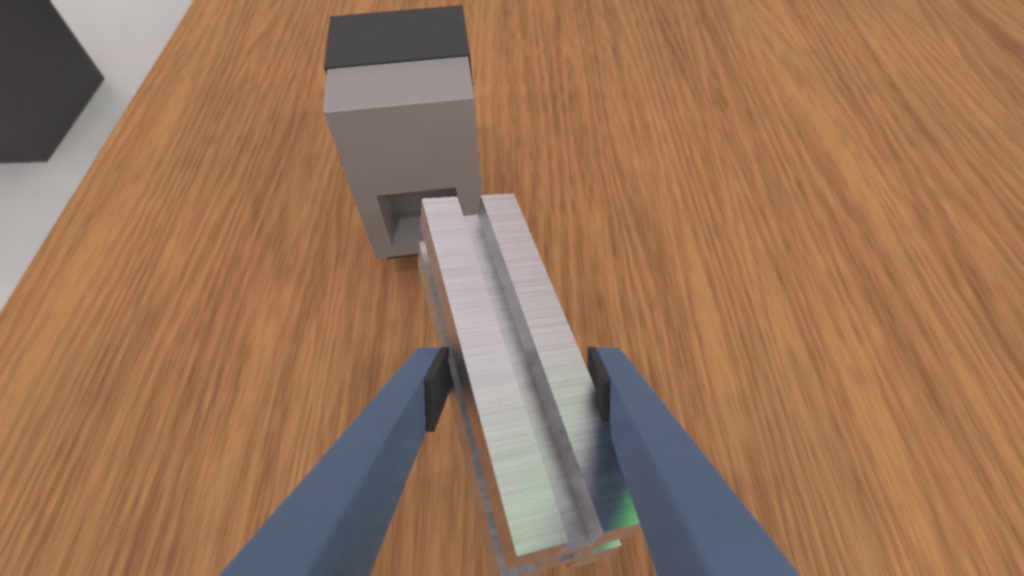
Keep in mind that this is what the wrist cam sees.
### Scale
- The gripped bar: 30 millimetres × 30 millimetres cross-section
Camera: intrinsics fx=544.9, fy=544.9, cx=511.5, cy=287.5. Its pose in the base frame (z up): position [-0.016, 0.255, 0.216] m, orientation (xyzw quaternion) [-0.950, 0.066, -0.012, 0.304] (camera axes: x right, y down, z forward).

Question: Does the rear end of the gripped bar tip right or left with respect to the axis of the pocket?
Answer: right
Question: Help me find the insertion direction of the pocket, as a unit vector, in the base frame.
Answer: [0.00, 1.00, 0.00]
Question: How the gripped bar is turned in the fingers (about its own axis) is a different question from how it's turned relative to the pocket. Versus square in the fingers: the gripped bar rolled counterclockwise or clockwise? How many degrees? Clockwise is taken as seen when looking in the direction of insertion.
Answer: 11° clockwise
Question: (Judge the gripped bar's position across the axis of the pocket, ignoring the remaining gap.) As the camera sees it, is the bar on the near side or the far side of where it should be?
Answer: the near side
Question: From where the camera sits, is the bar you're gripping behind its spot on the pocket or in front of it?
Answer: In front
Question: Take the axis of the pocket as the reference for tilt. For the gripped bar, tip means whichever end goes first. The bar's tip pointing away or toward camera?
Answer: away
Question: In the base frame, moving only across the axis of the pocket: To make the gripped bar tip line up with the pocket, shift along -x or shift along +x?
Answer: -x
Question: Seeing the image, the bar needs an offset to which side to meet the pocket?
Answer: The left
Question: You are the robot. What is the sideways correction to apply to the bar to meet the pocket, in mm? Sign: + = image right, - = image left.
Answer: -14.9 mm
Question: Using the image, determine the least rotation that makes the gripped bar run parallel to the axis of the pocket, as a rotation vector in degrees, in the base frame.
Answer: [2, 0, -8]
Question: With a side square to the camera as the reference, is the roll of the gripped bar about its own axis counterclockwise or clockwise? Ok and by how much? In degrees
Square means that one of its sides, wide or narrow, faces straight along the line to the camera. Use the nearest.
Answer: 18° clockwise
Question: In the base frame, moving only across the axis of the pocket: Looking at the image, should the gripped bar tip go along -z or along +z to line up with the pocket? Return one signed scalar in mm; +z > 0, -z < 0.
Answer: -26.0
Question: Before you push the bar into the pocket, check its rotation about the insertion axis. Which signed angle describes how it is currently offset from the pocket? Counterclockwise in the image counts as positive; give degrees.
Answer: -12°
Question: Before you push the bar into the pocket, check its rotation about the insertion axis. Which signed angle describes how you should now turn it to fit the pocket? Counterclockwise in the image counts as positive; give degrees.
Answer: +12°
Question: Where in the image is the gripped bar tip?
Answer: (464, 230)
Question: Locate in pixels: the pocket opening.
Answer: (422, 218)
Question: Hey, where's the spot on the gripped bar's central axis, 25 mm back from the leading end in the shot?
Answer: (482, 286)
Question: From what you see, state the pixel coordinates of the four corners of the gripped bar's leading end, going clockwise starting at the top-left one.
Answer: (421, 198), (513, 193), (499, 256), (417, 264)
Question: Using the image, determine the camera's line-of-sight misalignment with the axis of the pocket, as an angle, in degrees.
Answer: 47
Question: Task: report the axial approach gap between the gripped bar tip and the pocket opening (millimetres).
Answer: 32.0
